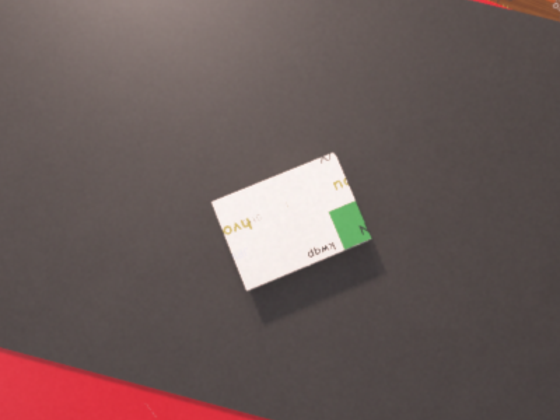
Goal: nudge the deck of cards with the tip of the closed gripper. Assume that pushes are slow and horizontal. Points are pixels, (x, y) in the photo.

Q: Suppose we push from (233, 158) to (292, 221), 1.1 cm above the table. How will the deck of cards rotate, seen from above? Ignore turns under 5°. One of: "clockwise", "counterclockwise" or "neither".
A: neither
